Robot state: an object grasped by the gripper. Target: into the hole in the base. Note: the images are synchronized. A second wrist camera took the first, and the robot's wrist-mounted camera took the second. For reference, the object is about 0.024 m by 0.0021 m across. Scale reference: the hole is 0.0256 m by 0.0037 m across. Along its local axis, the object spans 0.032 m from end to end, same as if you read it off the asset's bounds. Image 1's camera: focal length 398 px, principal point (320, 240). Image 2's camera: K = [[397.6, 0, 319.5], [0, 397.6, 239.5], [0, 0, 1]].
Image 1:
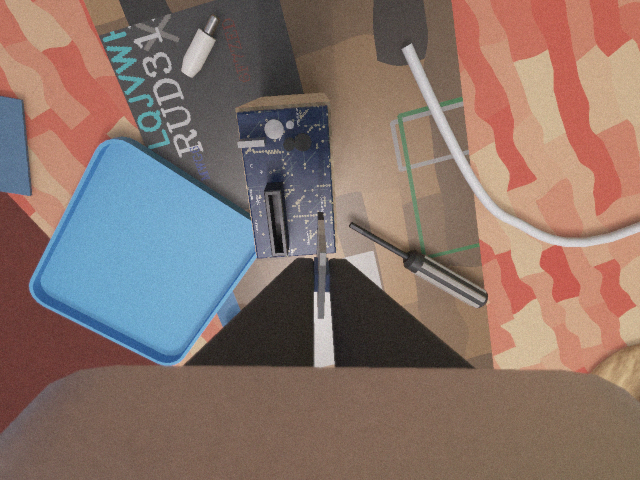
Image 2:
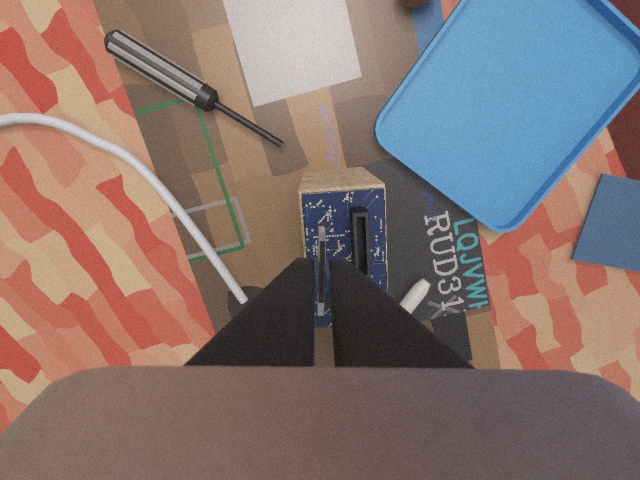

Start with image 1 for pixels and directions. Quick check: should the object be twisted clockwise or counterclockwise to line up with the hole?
counterclockwise
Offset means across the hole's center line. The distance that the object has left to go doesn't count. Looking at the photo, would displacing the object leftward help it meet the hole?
Yes
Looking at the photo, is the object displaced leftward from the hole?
No
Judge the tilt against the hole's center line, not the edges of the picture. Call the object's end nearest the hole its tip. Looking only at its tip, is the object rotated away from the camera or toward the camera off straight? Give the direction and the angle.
Toward the camera, 3°
